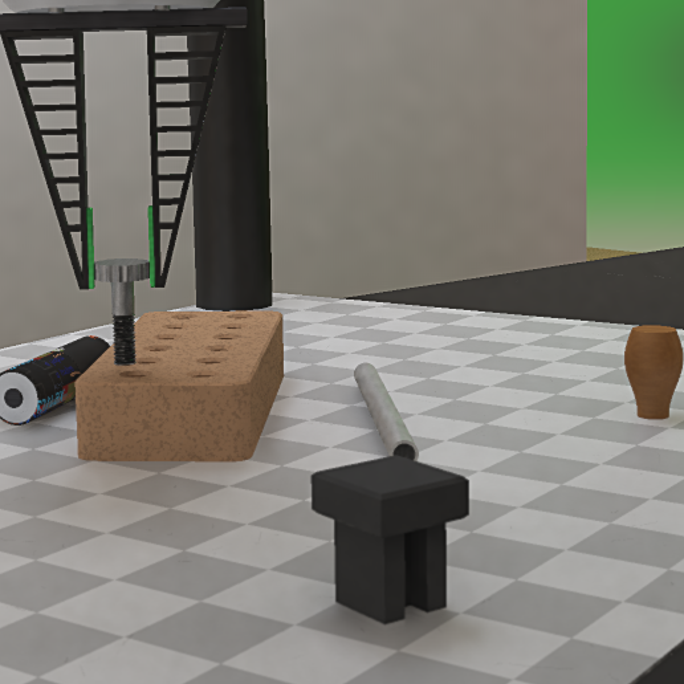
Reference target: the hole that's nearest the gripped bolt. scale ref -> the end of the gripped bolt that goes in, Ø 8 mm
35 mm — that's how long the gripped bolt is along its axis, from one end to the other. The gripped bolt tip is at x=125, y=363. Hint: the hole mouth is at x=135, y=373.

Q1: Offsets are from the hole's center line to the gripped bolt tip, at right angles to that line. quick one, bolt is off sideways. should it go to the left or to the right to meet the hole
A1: to the right

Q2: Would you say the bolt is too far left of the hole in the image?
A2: Yes

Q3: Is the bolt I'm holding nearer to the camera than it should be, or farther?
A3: It's farther than it should be.

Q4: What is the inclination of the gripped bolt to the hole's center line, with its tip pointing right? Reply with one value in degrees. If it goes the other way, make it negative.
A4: 0
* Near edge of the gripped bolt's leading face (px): x=125, y=366
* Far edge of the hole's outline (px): x=135, y=371
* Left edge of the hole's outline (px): x=122, y=374
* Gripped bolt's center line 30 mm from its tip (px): x=122, y=277
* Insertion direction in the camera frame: [0.03, 0.99, 0.13]
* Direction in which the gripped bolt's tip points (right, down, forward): [0.03, 0.99, 0.13]
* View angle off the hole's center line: 78°
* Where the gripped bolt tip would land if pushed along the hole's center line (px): x=125, y=371
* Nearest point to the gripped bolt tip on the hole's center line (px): x=135, y=366
